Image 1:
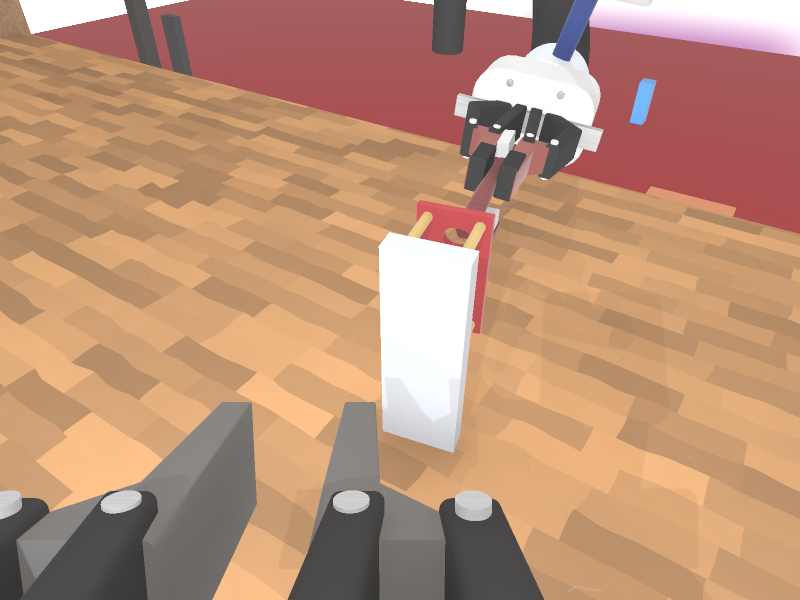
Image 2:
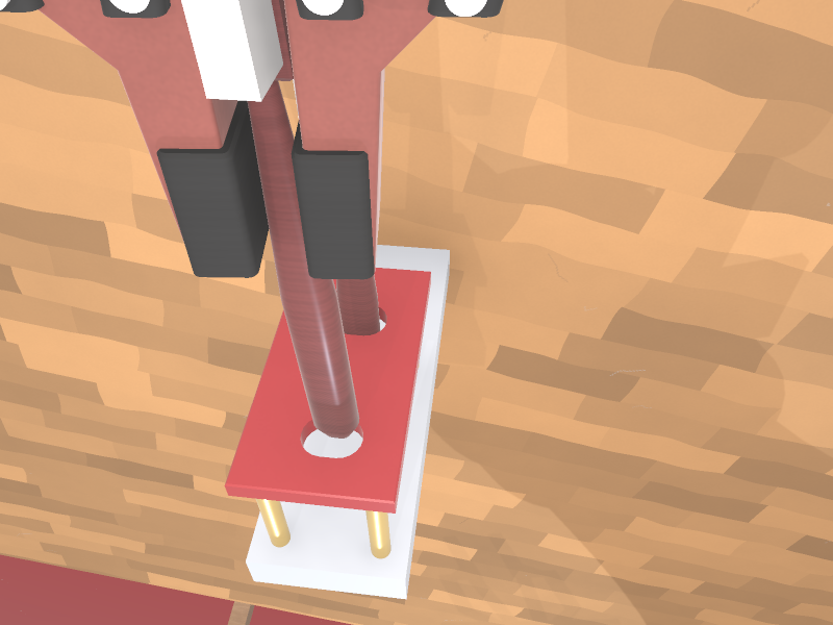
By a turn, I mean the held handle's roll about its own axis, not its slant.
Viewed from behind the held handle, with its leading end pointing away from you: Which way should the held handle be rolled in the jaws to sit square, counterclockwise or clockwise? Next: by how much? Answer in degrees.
Counterclockwise, 9°

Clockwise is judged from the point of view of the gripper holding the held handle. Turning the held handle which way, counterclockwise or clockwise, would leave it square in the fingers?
Counterclockwise
